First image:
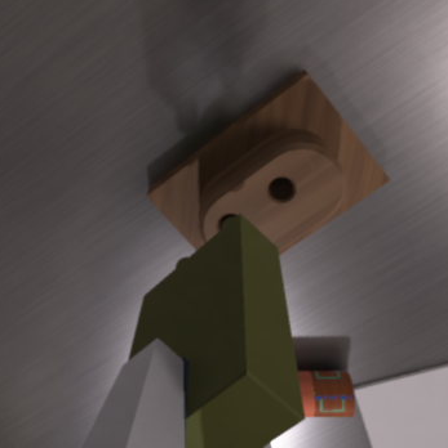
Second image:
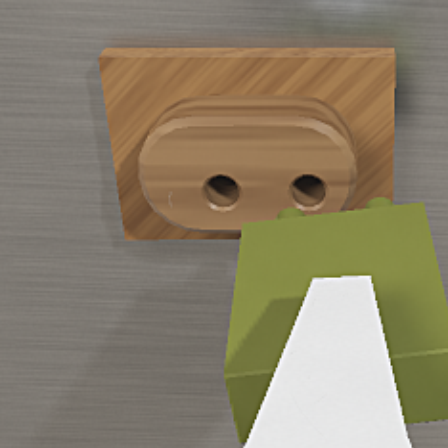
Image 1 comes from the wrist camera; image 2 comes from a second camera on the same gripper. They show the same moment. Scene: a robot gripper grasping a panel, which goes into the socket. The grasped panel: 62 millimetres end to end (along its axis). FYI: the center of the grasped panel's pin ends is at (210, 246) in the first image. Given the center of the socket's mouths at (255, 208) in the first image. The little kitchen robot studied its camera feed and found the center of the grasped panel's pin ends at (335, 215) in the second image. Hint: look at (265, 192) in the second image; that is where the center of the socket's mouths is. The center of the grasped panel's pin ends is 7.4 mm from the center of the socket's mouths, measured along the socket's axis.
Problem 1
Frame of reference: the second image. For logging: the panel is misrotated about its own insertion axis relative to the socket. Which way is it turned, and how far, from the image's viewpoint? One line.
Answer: counterclockwise 6 degrees
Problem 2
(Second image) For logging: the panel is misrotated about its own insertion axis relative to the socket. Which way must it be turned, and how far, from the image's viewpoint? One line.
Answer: clockwise 6 degrees
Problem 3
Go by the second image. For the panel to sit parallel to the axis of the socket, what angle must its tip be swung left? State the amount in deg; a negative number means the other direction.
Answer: -2
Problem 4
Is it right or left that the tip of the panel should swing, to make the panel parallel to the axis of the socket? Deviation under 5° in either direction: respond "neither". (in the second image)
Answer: neither
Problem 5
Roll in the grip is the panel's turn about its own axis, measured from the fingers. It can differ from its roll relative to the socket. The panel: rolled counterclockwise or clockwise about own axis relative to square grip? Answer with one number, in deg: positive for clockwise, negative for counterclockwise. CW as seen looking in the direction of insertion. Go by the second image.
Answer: -2
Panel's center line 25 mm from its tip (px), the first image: (207, 305)
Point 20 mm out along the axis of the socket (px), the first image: (261, 244)
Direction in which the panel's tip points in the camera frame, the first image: [0.06, -0.32, 0.95]
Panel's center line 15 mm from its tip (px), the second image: (337, 250)
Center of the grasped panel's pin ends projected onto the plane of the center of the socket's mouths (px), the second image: (336, 199)
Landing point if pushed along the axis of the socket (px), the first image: (210, 233)
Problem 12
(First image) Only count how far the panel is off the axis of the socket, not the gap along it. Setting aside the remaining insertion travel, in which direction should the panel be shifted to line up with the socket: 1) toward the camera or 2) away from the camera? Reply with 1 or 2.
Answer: 1
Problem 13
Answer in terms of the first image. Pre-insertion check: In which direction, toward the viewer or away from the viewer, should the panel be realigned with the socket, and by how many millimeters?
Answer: Toward the viewer, 6.9 mm
